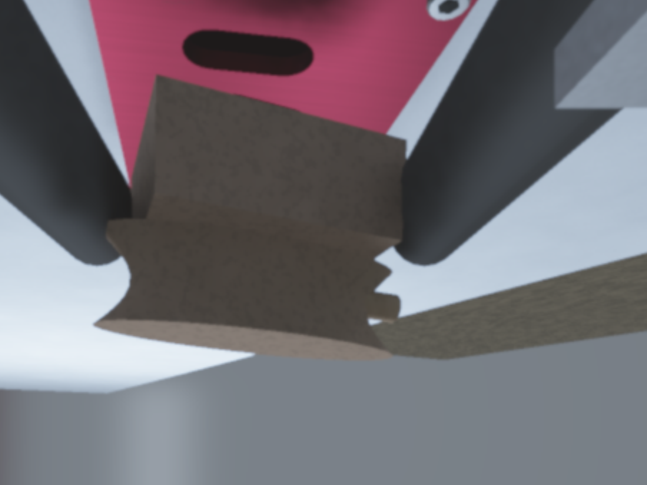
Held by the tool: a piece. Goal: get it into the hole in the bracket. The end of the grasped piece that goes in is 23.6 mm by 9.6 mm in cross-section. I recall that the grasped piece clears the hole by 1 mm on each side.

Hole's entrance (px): (248, 54)
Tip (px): (261, 113)
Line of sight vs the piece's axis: 55°
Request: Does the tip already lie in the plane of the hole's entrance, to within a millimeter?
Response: No
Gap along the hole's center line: 11.1 mm
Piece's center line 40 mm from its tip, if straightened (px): (258, 318)
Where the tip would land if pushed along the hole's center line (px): (262, 57)
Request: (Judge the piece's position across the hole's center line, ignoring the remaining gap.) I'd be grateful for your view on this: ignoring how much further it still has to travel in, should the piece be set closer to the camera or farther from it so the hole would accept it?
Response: closer
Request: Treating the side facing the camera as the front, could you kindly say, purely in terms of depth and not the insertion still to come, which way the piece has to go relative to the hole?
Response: Toward the front
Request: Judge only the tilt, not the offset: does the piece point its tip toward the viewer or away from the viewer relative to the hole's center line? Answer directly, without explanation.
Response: Away
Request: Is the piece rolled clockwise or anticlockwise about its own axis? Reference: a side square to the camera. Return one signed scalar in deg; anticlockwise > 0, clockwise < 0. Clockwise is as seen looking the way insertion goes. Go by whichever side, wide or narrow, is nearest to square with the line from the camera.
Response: -18
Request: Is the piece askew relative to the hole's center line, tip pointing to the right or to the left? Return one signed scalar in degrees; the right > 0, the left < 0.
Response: 1
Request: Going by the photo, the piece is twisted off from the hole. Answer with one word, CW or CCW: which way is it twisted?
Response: CW
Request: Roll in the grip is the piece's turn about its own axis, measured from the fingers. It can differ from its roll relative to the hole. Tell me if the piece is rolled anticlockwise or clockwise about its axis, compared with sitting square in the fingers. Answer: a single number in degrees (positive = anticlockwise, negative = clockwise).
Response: -19
